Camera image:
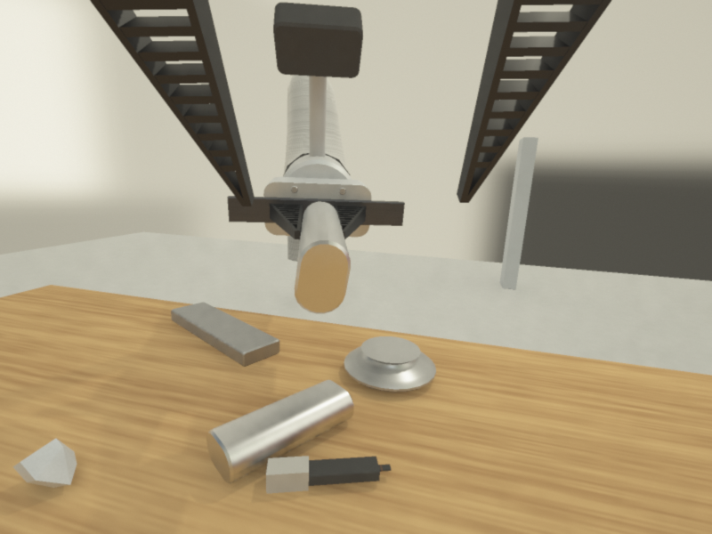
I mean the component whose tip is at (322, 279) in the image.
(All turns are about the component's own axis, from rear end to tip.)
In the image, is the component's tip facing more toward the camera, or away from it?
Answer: Toward

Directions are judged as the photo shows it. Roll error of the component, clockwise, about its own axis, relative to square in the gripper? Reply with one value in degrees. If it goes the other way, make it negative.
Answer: 8
